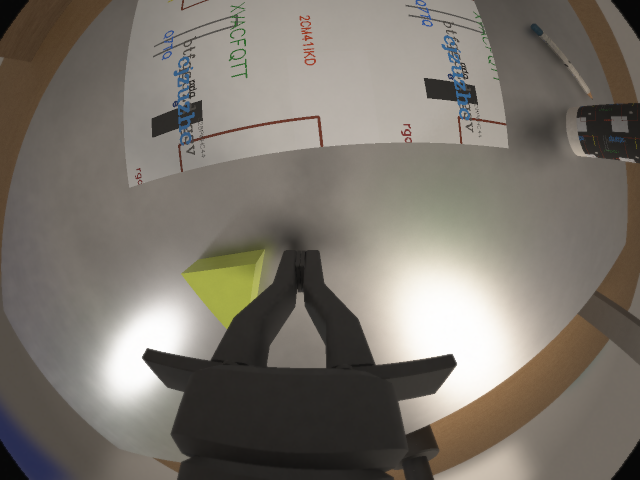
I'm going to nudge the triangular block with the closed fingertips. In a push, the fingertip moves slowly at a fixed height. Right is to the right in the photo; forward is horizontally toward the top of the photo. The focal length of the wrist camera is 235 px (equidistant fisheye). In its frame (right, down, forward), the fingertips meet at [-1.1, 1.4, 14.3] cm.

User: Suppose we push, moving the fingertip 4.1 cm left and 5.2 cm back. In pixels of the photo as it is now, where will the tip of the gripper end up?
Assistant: [248, 328]

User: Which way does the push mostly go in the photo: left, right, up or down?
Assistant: down

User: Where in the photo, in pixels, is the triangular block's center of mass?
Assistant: [231, 289]

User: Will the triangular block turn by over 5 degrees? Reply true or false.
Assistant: true

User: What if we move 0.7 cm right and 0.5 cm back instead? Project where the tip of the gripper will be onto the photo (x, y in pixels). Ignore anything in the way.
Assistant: [314, 270]

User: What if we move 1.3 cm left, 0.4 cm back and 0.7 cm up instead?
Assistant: [279, 273]

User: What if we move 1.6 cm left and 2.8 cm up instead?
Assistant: [267, 283]

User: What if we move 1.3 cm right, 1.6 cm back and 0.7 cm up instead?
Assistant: [322, 291]
